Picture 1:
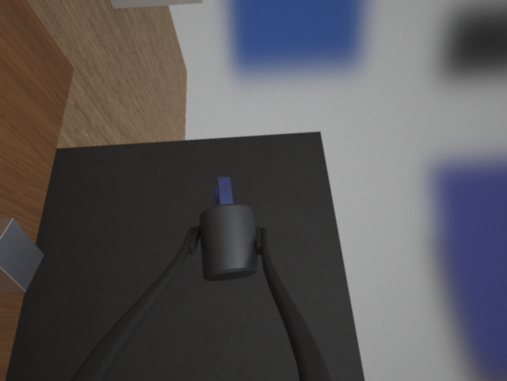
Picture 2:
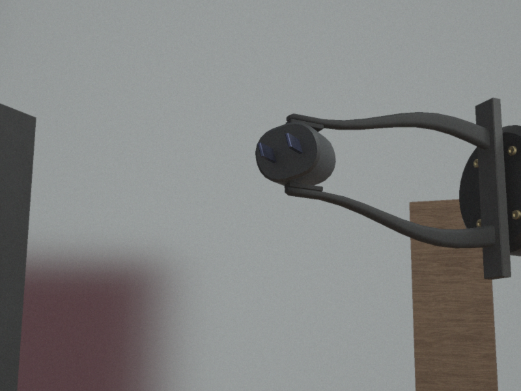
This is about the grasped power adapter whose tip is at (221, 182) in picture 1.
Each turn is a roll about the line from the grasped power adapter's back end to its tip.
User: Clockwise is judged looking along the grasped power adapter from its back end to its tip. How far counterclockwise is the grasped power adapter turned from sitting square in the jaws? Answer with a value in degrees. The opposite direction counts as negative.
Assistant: -14

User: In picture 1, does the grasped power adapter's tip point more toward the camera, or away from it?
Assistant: away
